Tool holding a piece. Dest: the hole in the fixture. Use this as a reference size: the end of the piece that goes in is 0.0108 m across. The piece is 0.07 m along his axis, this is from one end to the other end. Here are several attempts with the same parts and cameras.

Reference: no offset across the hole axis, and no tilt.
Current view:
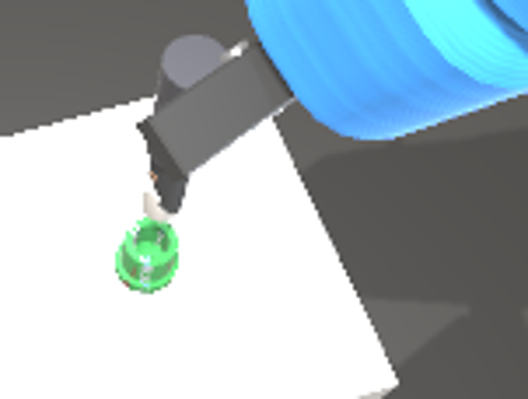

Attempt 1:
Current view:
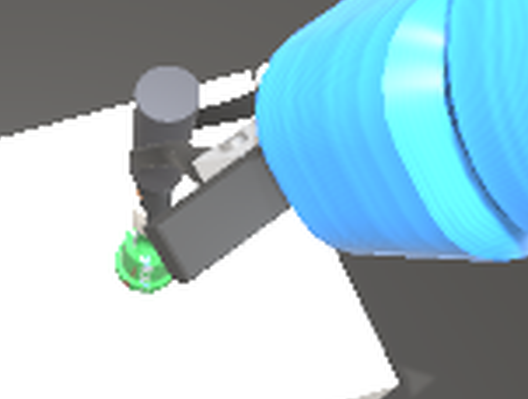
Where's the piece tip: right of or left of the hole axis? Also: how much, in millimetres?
2 mm left
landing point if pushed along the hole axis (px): [144, 242]

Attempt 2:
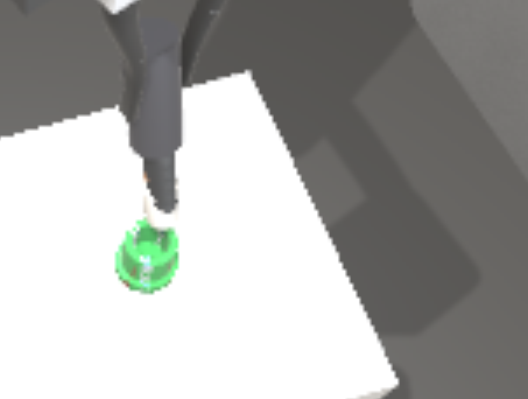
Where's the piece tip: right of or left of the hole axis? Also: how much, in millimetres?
2 mm right
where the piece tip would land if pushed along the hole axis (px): [158, 236]

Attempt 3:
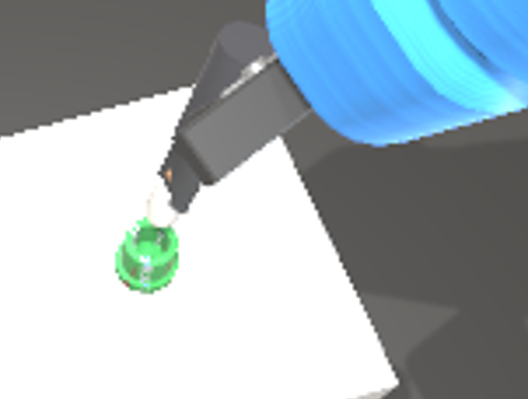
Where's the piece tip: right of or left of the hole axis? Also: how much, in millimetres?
1 mm right
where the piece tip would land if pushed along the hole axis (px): [155, 233]

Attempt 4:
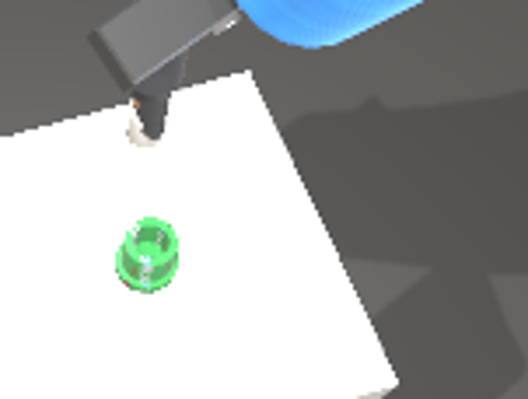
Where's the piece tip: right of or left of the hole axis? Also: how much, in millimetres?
9 mm left
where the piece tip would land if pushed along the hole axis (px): [136, 178]
